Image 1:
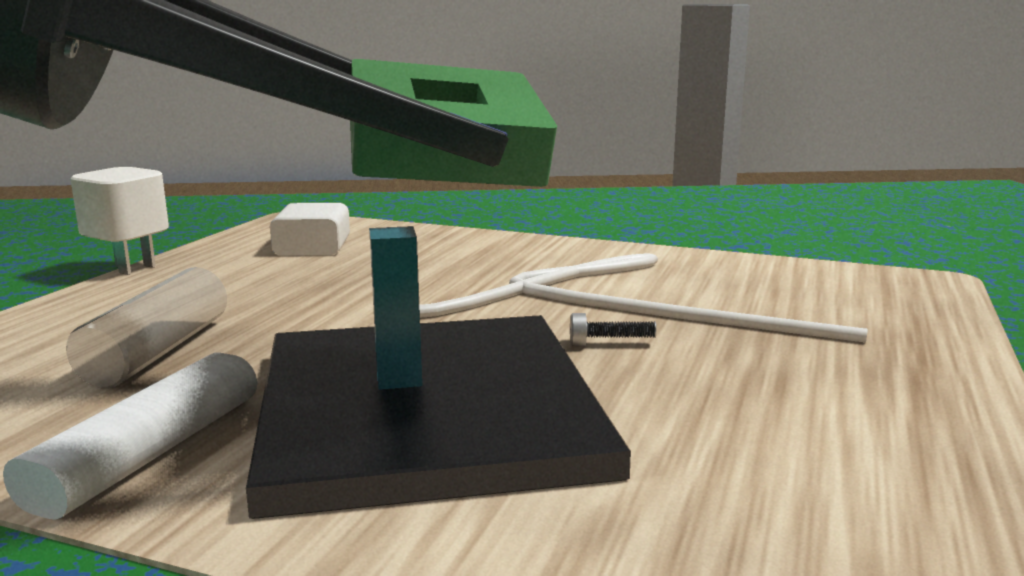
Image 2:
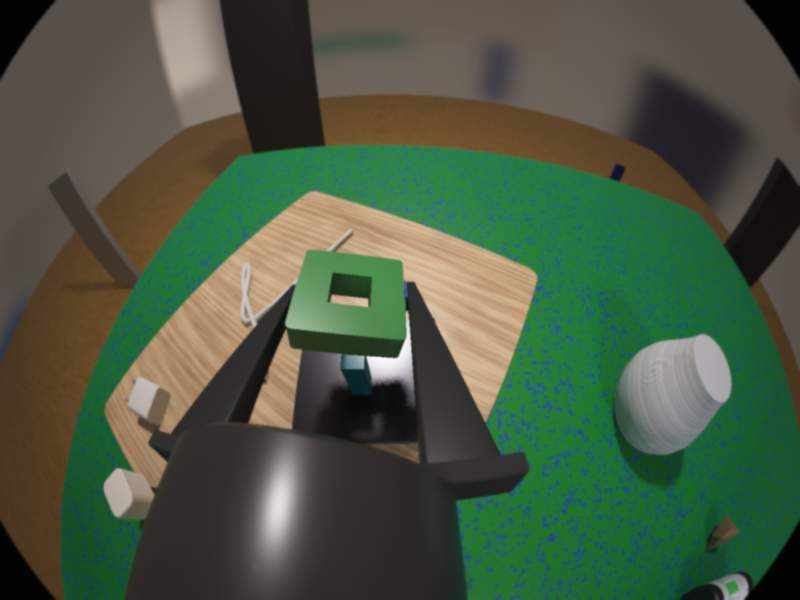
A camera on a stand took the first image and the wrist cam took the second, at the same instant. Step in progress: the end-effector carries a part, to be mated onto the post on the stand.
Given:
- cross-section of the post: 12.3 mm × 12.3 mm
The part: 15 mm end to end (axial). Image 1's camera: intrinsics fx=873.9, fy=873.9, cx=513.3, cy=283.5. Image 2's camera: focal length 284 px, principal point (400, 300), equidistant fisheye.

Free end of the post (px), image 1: (392, 232)
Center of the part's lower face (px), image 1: (442, 147)
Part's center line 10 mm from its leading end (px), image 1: (446, 111)
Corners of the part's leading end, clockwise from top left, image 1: (349, 112), (515, 123), (549, 187), (352, 176)
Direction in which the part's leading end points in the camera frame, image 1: [-0.13, 0.87, 0.47]
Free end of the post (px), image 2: (352, 358)
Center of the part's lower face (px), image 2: (348, 311)
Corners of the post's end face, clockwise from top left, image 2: (341, 347), (364, 347), (363, 369), (340, 369)
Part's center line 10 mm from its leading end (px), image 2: (349, 297)
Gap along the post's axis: 22.8 mm
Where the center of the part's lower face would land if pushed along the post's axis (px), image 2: (354, 334)
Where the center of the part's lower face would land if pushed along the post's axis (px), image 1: (445, 230)
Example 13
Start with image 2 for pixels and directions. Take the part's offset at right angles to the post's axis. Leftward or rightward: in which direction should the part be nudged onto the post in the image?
Leftward
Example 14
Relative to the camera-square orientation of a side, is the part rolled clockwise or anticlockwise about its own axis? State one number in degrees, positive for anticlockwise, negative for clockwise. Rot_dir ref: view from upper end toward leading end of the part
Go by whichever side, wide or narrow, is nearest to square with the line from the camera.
-0.6
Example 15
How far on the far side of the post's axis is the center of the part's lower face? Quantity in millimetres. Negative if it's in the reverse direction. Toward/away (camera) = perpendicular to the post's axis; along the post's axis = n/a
13.5
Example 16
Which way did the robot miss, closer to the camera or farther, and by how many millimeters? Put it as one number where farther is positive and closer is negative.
+13.5 mm
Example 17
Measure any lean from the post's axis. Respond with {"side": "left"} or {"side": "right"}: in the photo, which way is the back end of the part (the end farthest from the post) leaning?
{"side": "right"}
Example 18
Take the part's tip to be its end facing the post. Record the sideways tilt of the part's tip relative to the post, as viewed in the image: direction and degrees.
Left, 12.7°
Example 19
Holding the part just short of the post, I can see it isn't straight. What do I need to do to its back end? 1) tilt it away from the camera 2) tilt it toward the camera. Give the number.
2
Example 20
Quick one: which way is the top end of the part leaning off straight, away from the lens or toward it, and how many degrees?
Away from the lens, 1.7°
